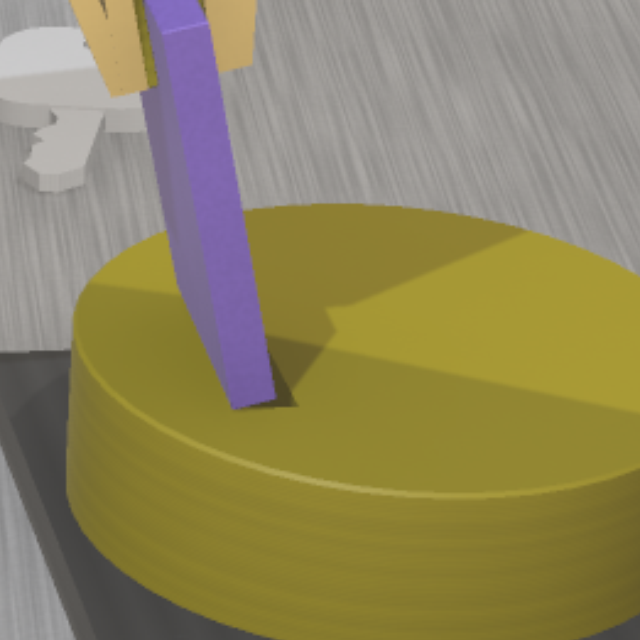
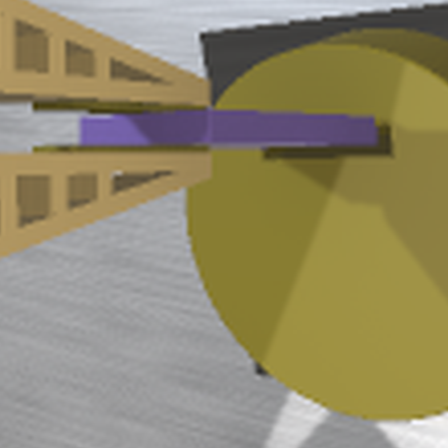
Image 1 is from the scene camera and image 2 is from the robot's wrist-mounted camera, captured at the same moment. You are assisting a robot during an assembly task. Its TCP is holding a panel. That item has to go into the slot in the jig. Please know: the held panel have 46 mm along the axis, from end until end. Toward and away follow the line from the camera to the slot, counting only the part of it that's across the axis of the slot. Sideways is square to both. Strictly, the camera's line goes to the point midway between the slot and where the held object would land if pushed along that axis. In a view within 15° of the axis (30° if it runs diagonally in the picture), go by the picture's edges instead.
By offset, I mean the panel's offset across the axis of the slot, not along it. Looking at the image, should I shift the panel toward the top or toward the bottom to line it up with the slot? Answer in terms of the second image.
Shift it toward the bottom of the image.

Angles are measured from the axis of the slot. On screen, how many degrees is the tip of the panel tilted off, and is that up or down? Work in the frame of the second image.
14°, down

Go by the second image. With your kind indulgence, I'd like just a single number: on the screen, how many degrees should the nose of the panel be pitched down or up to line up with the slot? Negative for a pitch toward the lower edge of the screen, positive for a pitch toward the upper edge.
+14°

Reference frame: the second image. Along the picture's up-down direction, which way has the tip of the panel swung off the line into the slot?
Downward
